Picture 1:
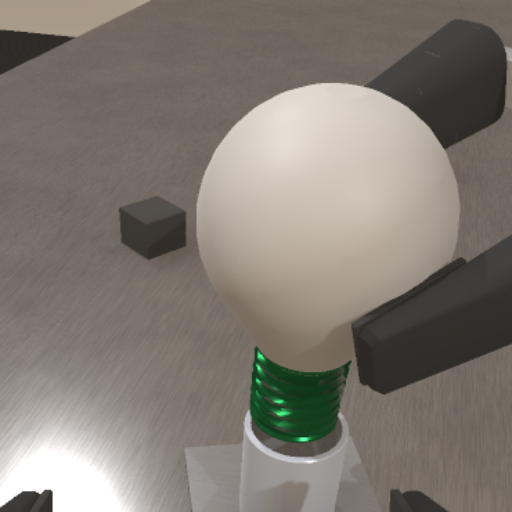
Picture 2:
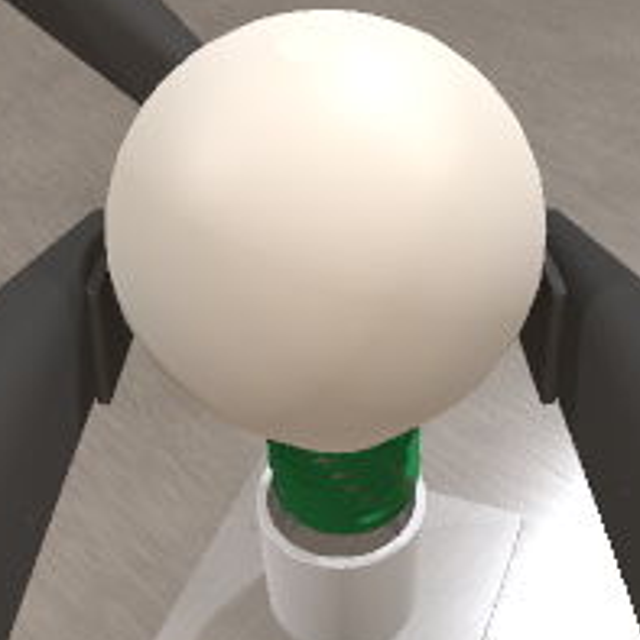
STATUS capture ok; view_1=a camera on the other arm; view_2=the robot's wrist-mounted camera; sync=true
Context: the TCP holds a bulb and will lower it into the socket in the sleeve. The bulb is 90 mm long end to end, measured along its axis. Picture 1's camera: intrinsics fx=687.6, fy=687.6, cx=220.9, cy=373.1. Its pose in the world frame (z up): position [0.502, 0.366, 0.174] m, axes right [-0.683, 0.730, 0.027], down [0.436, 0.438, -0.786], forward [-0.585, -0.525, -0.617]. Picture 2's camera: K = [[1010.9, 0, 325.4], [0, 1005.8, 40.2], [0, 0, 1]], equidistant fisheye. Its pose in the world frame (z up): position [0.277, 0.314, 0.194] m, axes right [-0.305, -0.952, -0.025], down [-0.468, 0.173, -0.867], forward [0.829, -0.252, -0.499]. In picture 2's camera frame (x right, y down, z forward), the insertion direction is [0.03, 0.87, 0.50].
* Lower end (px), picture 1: (292, 413)
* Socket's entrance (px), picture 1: (296, 424)
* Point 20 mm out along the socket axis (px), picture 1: (303, 370)
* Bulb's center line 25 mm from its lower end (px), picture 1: (304, 343)
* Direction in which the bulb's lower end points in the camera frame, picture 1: [-0.05, 0.77, 0.64]
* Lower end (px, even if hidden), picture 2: (346, 479)
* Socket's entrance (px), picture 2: (341, 496)
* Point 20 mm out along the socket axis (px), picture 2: (339, 429)
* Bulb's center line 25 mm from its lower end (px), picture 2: (339, 391)
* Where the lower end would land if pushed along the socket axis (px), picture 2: (346, 491)
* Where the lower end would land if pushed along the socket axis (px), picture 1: (291, 423)

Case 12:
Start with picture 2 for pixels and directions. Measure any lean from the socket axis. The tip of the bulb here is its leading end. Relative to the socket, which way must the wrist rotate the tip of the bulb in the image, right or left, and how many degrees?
Left, 2 degrees

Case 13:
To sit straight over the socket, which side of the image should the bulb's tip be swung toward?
Left

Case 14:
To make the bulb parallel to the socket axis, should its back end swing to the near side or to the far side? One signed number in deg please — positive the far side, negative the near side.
1

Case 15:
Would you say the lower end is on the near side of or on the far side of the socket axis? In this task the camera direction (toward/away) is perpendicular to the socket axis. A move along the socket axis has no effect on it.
Far side

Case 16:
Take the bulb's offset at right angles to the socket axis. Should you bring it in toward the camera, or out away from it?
In toward the camera
